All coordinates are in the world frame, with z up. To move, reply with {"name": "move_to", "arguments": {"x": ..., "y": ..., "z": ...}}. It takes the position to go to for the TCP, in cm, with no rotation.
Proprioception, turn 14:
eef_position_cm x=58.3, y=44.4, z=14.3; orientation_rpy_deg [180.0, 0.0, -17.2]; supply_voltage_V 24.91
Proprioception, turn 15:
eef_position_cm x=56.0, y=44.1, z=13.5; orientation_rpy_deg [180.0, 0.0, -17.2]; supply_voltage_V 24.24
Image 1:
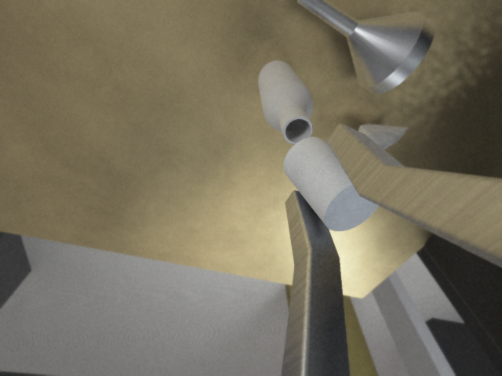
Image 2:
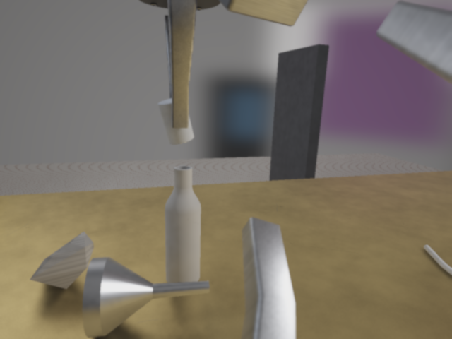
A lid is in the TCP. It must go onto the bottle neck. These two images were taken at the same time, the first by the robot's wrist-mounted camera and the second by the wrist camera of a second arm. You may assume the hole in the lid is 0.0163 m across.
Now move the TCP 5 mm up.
{"name": "move_to", "arguments": {"x": 56.0, "y": 44.1, "z": 14.0}}
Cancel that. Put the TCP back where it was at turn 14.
{"name": "move_to", "arguments": {"x": 58.3, "y": 44.4, "z": 14.3}}
